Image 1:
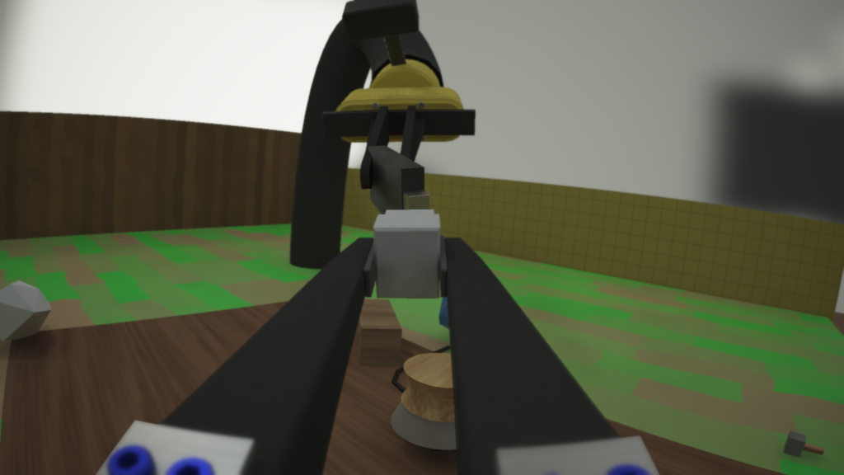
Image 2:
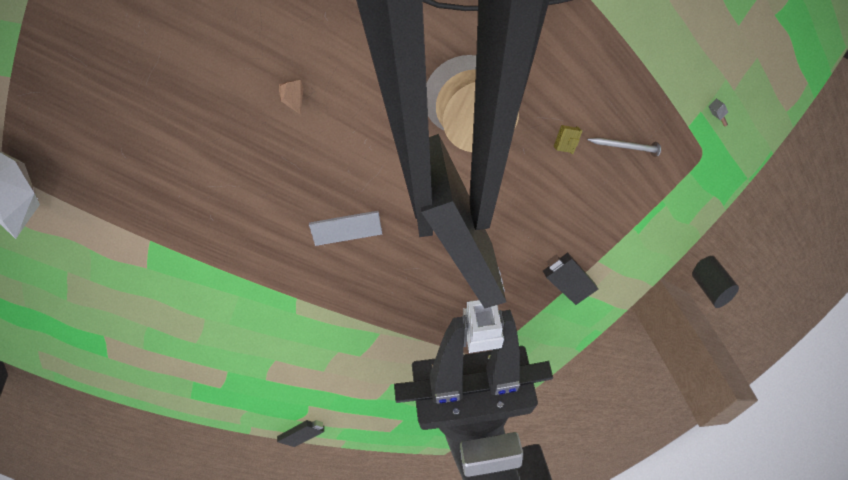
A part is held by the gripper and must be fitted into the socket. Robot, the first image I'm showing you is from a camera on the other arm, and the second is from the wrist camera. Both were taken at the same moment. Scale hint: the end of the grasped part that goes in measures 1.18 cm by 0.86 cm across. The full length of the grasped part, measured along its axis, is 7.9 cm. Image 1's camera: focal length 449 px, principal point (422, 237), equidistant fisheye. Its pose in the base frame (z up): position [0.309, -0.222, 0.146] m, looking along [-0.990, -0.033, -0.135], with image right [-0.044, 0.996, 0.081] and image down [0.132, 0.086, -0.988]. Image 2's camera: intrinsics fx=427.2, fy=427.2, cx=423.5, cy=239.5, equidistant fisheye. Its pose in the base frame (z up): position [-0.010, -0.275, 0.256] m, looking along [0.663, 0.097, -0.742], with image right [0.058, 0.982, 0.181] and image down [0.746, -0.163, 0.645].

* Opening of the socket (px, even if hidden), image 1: (410, 236)
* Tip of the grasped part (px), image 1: (419, 209)
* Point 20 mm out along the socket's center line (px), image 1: (412, 218)
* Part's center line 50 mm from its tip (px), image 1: (389, 183)
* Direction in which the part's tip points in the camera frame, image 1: [0.30, 0.32, -0.90]
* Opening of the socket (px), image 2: (484, 314)
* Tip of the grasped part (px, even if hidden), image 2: (493, 283)
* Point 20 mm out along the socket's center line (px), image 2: (487, 296)
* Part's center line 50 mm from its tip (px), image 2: (460, 222)
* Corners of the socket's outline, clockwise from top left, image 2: (474, 305), (490, 303), (495, 323), (478, 326)
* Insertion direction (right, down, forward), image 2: [0.06, 0.59, 0.80]
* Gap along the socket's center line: 31.1 mm
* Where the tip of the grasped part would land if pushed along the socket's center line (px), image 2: (488, 314)
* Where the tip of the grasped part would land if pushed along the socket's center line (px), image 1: (417, 236)
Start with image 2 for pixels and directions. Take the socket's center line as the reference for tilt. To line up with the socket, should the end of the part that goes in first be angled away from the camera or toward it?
toward
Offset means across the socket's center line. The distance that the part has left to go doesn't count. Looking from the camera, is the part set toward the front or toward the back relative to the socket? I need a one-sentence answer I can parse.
It is set toward the back.
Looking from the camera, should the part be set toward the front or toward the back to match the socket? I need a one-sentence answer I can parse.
It should be set toward the front.
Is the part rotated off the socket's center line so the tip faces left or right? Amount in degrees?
Right, 17 degrees
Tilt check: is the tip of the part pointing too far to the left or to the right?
right
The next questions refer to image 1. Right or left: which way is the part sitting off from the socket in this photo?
right
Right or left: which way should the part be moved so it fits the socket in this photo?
left
